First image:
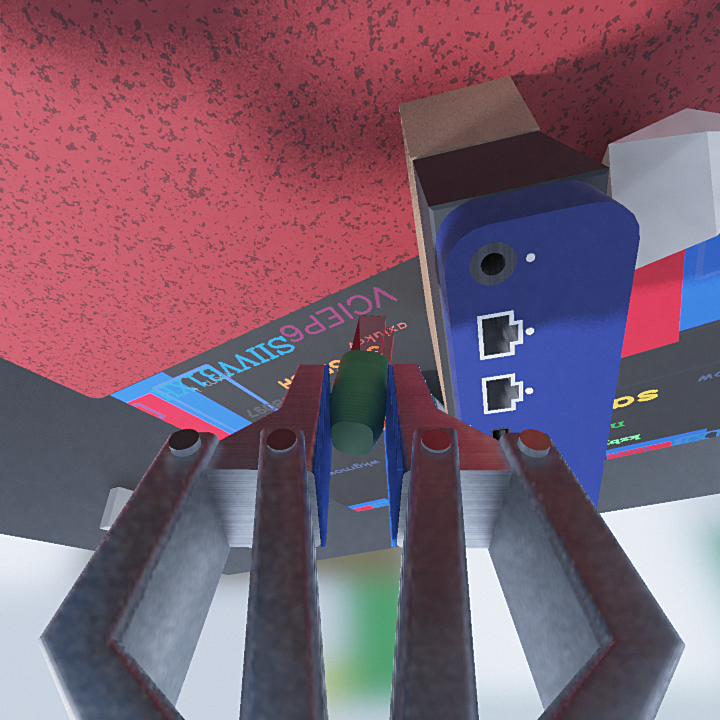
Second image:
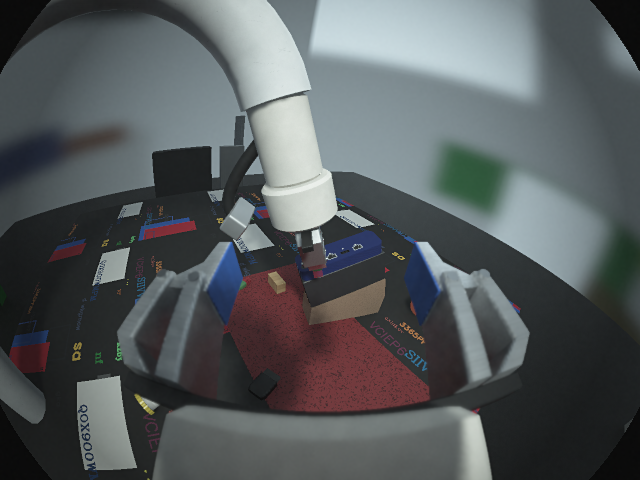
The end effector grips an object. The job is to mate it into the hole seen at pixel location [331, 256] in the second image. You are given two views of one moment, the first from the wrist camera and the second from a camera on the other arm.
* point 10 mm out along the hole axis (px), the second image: [330, 251]
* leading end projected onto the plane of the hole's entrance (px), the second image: [319, 277]
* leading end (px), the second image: [318, 275]
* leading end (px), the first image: [372, 333]
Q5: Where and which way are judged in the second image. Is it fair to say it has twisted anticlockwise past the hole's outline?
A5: No
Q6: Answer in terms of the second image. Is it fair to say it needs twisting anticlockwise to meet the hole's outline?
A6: Yes
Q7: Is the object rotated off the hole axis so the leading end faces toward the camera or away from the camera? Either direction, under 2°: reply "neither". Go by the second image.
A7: away
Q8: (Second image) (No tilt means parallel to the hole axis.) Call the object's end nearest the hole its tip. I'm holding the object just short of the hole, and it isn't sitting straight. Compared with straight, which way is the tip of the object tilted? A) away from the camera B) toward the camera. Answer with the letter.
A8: A
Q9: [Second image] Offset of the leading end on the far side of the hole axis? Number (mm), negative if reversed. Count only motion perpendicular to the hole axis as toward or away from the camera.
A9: -36.5
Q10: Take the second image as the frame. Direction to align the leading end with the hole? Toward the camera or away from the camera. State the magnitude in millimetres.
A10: away, 36.5 mm
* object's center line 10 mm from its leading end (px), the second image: [317, 270]
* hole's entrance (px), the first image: [498, 394]
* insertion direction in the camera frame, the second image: [0.18, 0.81, 0.56]
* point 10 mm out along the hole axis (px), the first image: [507, 418]
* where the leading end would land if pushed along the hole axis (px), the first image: [372, 327]
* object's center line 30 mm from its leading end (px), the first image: [355, 420]
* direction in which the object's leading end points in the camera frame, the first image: [0.15, -0.64, 0.76]
